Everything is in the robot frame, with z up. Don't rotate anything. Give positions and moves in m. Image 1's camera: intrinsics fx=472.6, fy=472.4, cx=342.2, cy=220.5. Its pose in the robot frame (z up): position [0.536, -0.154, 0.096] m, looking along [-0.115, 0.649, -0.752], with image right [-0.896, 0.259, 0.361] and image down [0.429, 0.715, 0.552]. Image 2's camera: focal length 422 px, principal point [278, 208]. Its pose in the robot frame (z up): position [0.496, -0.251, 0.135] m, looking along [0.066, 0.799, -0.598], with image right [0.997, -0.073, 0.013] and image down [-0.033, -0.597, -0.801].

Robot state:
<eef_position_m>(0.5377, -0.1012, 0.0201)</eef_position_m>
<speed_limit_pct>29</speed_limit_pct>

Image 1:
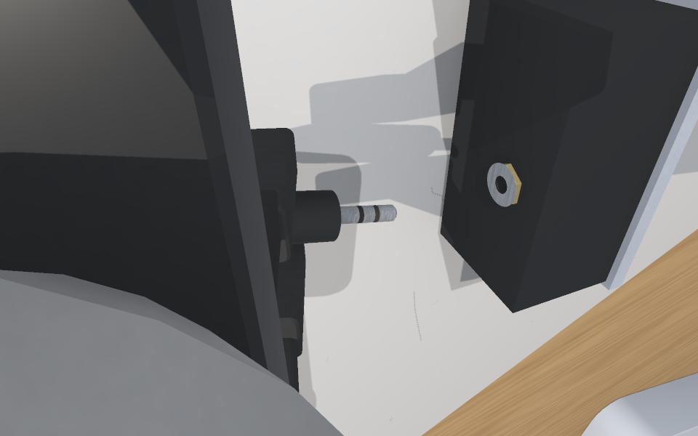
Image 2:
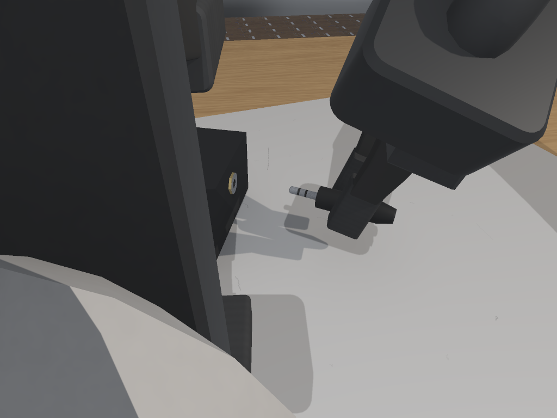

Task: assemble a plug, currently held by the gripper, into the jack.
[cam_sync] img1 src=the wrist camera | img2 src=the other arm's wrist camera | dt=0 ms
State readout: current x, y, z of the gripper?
(0.5377, -0.1012, 0.0201)
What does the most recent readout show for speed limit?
29%
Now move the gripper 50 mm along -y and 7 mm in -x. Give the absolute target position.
(0.5307, -0.1512, 0.0201)
